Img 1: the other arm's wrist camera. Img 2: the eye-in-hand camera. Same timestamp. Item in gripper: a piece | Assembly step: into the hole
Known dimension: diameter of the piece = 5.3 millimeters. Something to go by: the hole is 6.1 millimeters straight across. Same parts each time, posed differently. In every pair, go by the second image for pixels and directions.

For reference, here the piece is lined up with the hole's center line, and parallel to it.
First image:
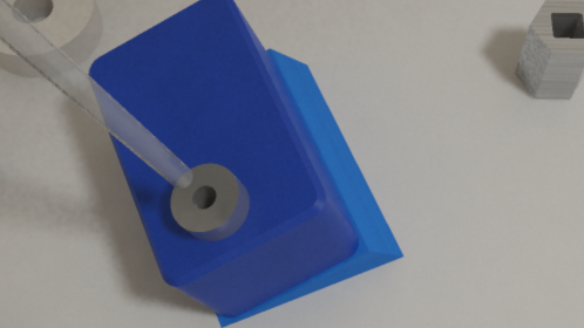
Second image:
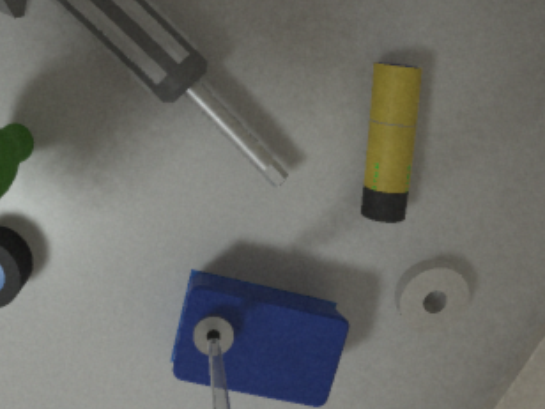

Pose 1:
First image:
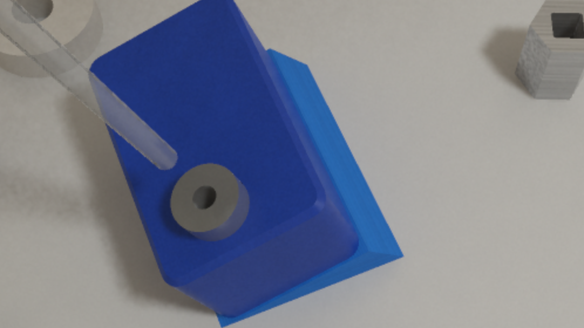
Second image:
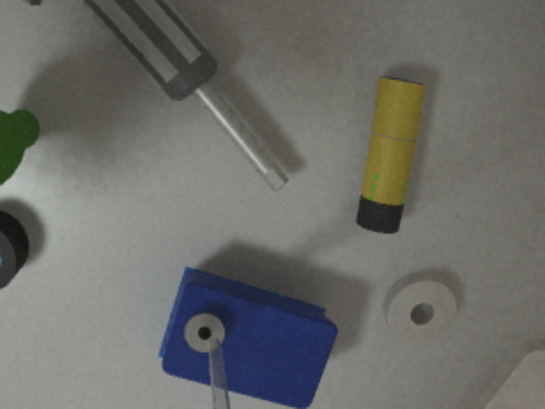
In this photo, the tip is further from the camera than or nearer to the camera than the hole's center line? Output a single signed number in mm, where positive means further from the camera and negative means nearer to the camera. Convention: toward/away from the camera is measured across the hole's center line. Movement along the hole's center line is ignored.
1.0
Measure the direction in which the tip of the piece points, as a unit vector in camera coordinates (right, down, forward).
[-0.07, -0.25, 0.97]

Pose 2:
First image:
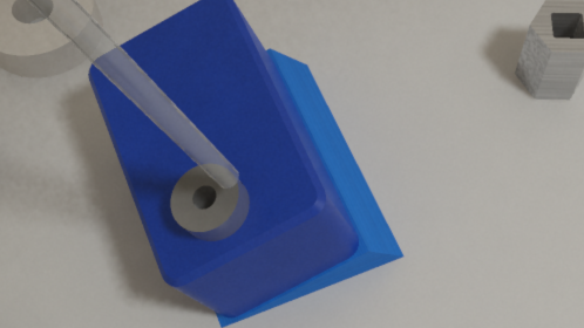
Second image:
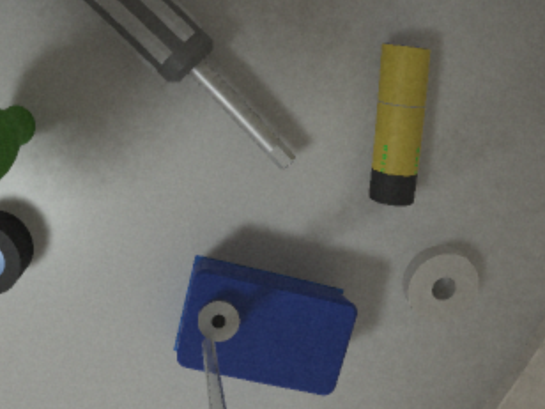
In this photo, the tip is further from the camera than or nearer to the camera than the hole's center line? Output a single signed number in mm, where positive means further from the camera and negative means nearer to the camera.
7.3
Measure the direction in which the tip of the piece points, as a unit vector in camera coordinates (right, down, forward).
[-0.09, -0.25, 0.96]

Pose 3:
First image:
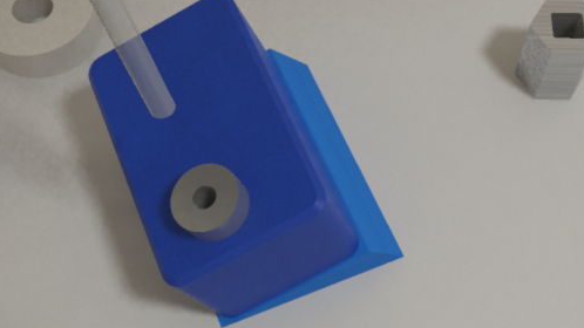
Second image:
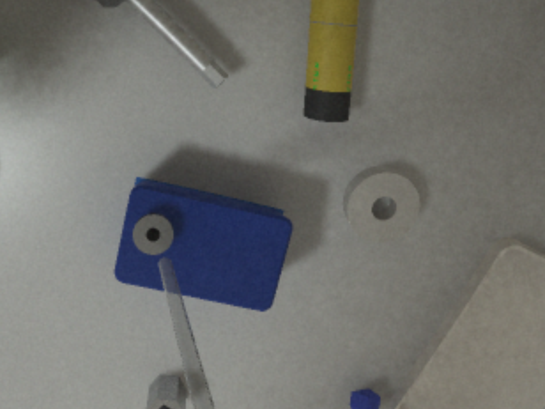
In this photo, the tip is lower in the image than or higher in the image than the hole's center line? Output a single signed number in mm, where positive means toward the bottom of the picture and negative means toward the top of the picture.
7.4
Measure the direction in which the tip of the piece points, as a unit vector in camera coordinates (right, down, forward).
[-0.23, -0.51, 0.83]

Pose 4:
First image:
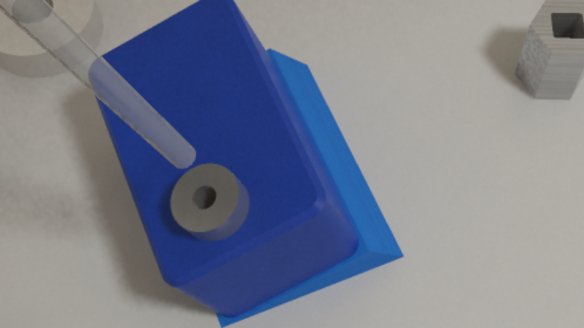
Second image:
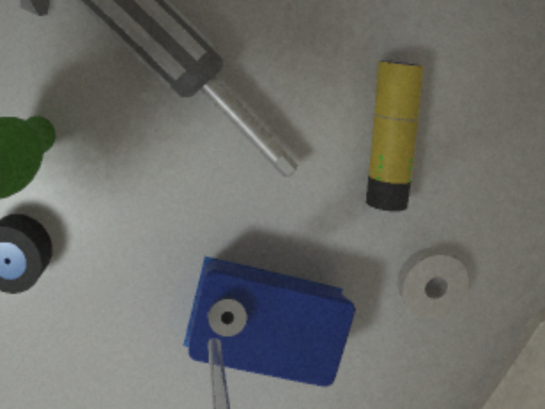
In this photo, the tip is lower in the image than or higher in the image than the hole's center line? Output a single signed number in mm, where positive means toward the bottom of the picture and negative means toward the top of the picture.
4.6
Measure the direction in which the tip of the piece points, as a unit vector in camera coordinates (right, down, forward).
[-0.07, -0.25, 0.97]

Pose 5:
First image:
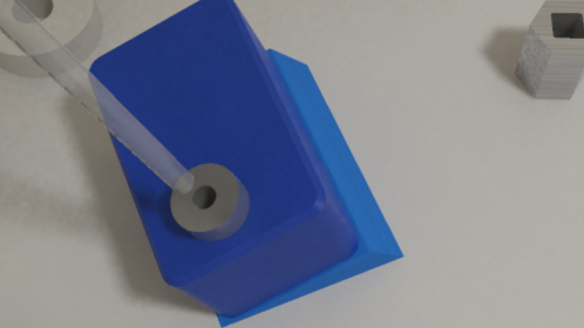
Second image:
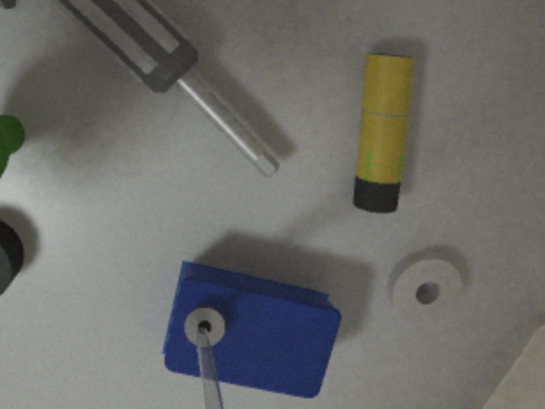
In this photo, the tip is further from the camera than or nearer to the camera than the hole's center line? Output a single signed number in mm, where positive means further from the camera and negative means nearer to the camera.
-0.6
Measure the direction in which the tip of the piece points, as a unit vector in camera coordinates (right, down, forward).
[-0.11, -0.28, 0.95]
